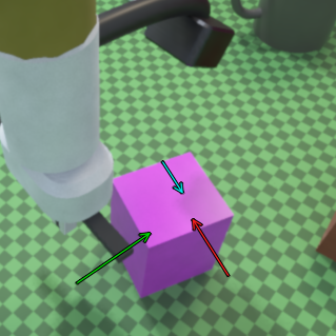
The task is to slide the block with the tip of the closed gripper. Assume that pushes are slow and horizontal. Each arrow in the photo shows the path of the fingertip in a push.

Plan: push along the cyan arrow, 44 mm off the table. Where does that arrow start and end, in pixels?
From (162, 162) to (182, 192)

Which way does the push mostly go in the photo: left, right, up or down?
down

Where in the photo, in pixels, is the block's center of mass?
(164, 226)

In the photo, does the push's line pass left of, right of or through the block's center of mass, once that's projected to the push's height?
Right of it

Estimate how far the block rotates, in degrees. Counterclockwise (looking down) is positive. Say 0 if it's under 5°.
-27
